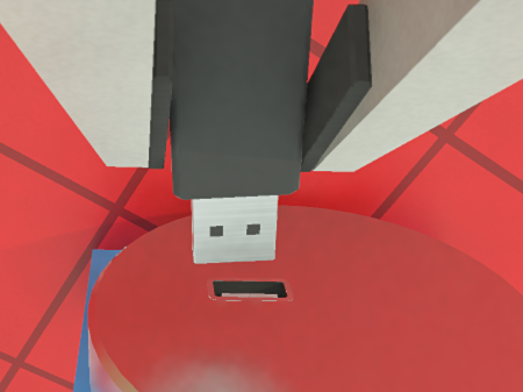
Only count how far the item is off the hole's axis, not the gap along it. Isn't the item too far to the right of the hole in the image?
No

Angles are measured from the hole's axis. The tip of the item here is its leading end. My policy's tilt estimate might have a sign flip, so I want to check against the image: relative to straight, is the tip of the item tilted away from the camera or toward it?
The tip is tilted away from the camera.

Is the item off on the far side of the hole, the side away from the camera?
No

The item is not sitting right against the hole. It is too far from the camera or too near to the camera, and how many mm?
Too near to the camera, by 11 mm.

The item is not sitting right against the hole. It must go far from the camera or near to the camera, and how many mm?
Far from the camera, by 11 mm.

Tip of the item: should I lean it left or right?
Left.
